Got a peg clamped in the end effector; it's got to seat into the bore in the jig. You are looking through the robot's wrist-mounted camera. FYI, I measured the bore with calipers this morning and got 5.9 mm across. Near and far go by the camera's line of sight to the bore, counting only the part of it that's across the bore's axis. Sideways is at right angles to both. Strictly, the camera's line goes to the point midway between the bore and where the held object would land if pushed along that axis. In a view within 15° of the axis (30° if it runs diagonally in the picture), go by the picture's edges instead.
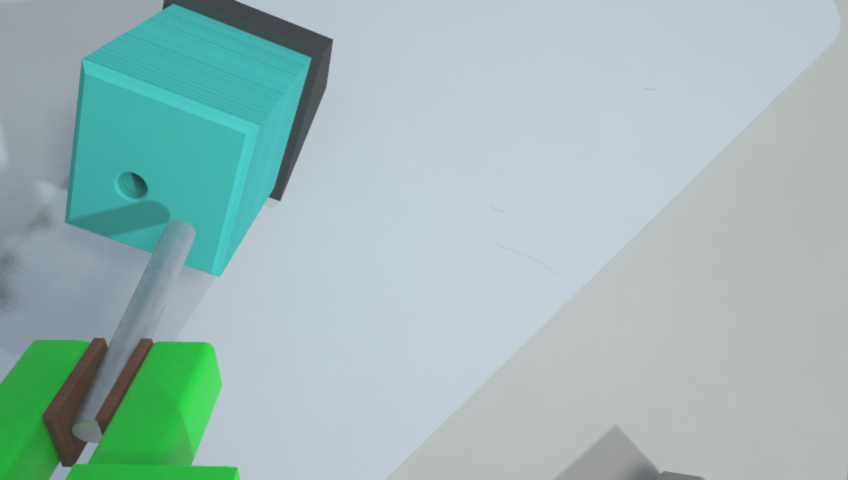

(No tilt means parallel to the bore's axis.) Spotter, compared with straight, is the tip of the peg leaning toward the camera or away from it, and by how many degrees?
Toward the camera, 4°

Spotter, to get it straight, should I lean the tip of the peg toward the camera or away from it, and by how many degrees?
Away from the camera, 4°

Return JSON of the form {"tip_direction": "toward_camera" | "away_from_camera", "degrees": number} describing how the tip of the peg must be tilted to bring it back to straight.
{"tip_direction": "away_from_camera", "degrees": 4}

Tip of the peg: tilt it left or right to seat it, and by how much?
Right by 9°

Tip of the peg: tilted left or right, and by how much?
Left by 9°

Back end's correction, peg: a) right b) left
b

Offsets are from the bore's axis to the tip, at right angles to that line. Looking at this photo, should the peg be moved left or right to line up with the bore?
It should be moved left.

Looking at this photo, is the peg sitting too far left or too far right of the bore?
It's sitting too far right.

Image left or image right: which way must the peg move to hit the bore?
Image left
